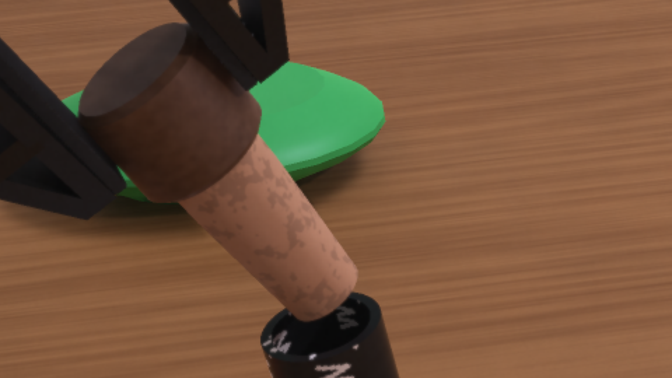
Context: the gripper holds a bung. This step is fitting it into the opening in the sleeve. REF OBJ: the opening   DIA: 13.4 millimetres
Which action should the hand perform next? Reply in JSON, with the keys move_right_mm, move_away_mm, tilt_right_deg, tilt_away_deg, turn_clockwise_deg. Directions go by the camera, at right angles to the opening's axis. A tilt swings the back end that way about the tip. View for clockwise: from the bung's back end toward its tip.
{"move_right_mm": -1.9, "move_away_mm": -2.6, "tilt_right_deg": 21, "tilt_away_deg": 3, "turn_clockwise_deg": 0}
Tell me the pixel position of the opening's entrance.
x=320, y=325
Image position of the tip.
x=325, y=291
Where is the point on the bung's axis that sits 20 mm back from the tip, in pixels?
x=234, y=186
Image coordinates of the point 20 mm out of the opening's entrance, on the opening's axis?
x=281, y=193
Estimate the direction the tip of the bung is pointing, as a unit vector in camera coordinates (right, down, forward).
[0.54, 0.68, 0.49]
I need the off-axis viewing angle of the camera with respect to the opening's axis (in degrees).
60°
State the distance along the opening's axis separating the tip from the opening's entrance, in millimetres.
3.3 mm
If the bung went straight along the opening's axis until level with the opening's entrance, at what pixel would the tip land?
x=331, y=312
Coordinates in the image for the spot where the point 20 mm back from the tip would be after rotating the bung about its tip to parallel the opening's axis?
x=286, y=158
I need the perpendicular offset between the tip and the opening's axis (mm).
3.2 mm
